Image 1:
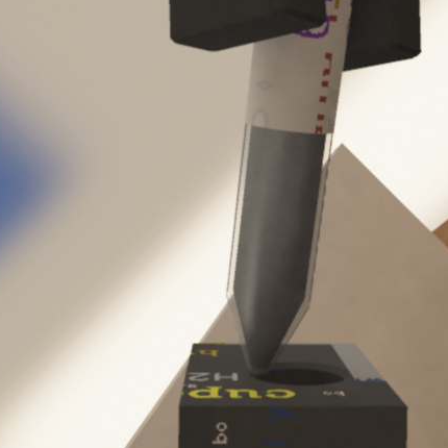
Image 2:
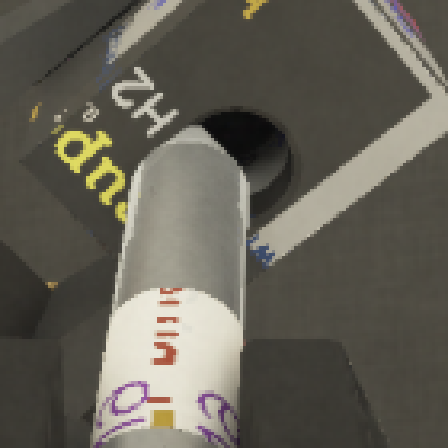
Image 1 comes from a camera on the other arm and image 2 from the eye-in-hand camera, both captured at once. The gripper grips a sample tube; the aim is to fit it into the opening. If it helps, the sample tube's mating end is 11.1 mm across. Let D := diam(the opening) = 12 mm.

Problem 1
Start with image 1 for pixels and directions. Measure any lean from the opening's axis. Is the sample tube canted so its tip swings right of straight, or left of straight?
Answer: Left

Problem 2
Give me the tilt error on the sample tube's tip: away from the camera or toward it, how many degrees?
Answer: Away from the camera, 9°

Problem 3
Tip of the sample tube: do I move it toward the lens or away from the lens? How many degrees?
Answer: Toward the lens, 9°

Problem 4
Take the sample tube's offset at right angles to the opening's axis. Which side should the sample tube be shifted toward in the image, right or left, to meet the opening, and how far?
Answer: Right, 5 mm

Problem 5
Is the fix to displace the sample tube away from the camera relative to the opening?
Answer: Yes

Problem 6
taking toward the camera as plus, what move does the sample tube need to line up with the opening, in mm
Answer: -1 mm

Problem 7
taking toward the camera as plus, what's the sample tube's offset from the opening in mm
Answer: +1 mm
